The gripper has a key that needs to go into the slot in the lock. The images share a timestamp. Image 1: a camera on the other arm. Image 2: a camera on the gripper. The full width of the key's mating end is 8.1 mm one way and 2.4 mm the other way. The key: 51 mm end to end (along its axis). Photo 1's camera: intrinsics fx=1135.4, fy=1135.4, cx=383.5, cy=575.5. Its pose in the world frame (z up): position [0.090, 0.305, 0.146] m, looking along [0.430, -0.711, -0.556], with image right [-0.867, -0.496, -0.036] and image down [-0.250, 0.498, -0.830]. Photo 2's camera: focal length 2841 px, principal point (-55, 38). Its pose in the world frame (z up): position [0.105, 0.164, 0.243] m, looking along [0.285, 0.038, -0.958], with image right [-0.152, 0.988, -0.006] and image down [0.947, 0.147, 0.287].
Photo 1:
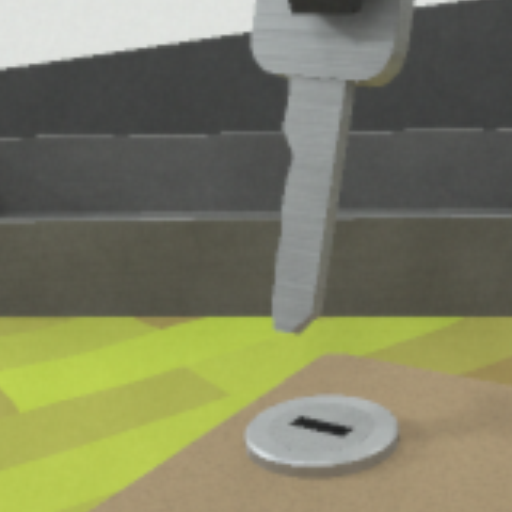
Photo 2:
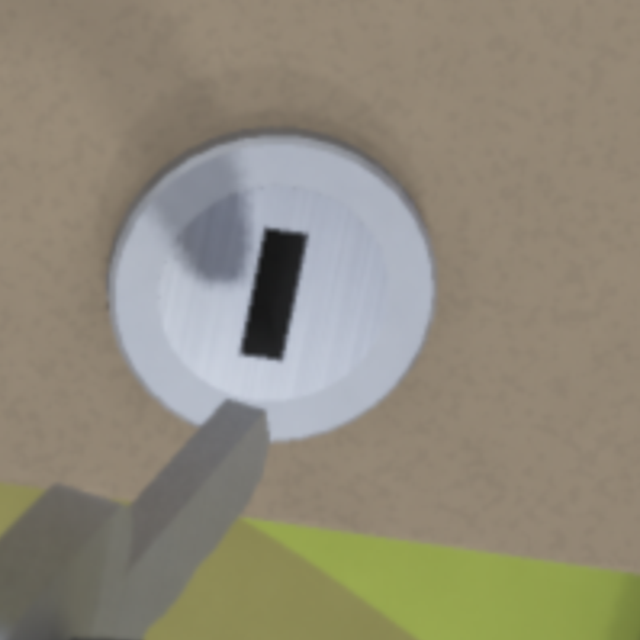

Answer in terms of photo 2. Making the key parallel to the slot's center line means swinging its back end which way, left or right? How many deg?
20 deg right
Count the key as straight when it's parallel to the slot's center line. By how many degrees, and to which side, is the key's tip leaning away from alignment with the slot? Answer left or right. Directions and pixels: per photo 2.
20 degrees, right
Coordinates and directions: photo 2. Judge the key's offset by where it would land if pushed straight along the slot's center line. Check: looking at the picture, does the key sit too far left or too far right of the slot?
Too far left
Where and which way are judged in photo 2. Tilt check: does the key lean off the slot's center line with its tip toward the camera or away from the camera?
away
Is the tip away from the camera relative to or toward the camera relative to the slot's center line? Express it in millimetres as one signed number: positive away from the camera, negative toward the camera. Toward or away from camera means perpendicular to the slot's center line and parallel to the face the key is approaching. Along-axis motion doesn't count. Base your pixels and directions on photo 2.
+4
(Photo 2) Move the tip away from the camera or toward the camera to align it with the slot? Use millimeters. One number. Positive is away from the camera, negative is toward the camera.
-4
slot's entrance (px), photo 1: (321, 426)
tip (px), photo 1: (286, 331)
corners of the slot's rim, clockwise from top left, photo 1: (288, 424), (300, 416), (354, 428), (343, 437)
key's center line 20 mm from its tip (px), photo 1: (309, 169)
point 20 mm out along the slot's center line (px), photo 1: (310, 277)
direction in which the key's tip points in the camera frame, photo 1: [-0.16, 0.95, 0.26]
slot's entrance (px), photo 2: (273, 294)
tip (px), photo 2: (246, 451)
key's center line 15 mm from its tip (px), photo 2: (169, 544)
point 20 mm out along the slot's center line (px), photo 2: (311, 431)
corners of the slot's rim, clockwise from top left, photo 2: (263, 226), (309, 233), (283, 361), (238, 355)
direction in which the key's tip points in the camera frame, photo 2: [0.37, -0.20, 0.91]
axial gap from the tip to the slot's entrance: 12 mm
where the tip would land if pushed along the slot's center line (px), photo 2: (229, 372)
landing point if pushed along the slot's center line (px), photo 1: (294, 413)
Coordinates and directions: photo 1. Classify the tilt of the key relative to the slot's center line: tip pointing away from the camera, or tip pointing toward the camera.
toward
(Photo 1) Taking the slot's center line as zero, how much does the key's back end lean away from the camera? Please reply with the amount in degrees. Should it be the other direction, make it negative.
+18
